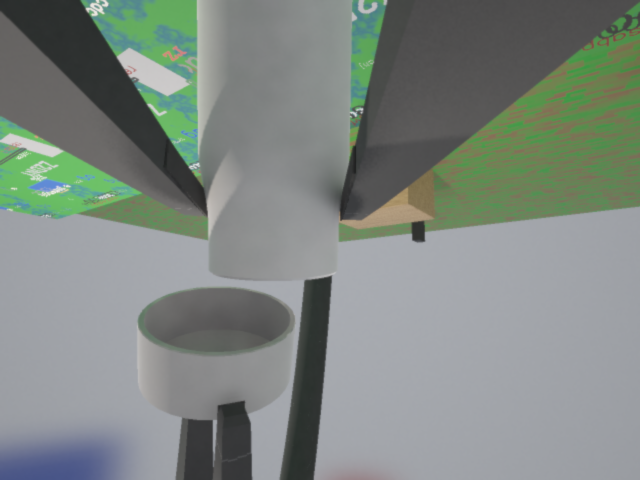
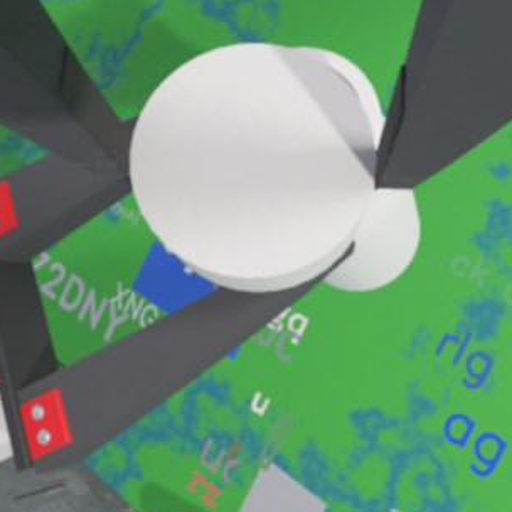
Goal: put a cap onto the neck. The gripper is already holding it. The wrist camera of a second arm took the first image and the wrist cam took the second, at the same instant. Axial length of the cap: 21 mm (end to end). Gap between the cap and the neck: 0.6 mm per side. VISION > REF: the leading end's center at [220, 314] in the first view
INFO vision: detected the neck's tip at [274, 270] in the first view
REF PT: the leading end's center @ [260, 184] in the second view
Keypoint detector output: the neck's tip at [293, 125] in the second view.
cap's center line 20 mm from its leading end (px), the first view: [217, 368]
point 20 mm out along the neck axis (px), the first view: [274, 326]
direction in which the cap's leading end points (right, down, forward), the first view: [0.10, -0.96, -0.26]
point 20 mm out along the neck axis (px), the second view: [272, 92]
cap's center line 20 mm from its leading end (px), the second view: [254, 156]
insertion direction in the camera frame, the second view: [0.18, 0.25, 0.95]
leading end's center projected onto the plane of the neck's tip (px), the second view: [275, 199]
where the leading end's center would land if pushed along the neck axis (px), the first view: [220, 275]

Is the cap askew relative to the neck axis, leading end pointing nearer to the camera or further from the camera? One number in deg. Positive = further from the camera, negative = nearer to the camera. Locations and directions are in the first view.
-11.7

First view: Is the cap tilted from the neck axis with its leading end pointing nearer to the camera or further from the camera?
nearer

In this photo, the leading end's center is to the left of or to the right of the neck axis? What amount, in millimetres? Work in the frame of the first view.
left, 18.0 mm

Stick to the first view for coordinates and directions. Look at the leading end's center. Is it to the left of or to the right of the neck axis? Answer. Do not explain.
left

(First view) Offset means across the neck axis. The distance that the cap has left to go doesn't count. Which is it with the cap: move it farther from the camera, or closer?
Move it farther from the camera, 8.3 mm.

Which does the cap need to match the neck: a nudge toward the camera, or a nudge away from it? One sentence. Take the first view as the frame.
It needs a nudge away from the camera.

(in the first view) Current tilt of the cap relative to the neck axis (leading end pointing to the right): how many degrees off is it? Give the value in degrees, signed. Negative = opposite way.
+3.2

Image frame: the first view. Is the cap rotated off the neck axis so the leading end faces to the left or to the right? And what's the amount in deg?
right, 3.2°
